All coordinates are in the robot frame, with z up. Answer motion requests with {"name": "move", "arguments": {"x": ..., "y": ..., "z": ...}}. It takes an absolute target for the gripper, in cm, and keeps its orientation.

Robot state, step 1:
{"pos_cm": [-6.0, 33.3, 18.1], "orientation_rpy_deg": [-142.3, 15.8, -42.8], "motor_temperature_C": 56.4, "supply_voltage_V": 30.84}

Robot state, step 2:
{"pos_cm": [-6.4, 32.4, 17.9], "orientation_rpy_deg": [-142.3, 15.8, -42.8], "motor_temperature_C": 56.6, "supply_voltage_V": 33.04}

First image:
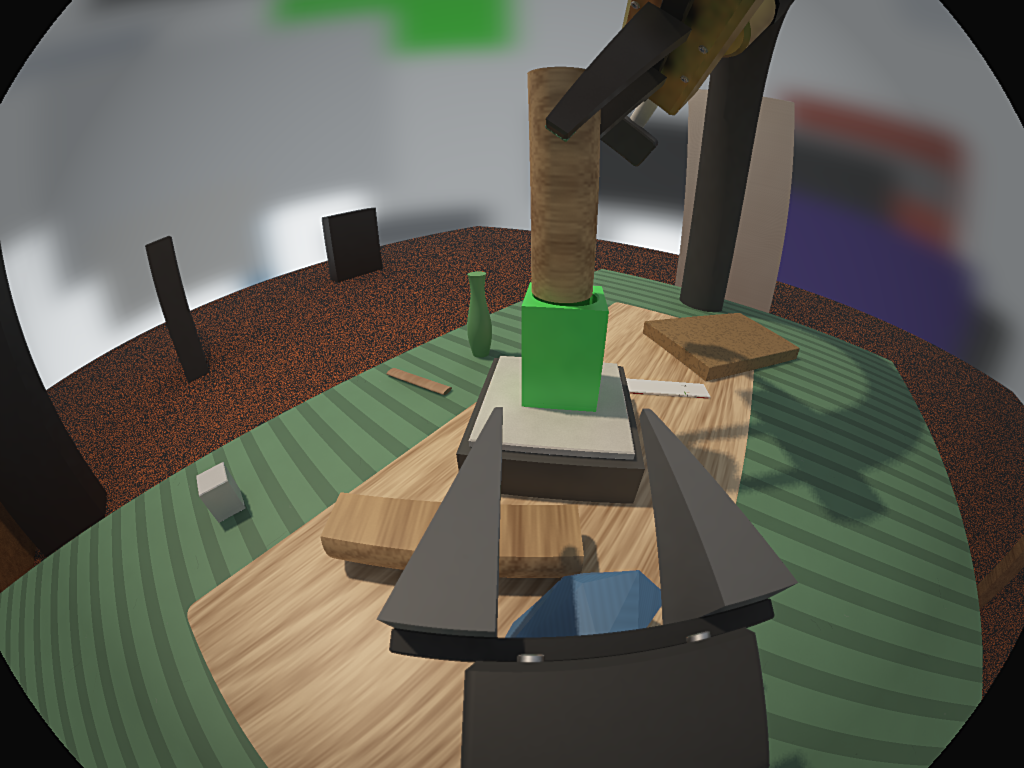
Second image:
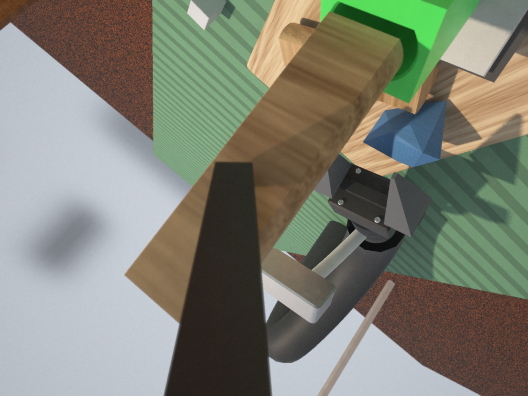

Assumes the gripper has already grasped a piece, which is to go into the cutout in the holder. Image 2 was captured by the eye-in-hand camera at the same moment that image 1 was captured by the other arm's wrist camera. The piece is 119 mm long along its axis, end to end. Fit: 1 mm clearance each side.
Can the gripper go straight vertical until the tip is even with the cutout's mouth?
{"name": "move", "arguments": {"x": -6.4, "y": 32.4, "z": 17.6}}

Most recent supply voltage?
33.04 V

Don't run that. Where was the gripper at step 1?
[-6.0, 33.3, 18.1]
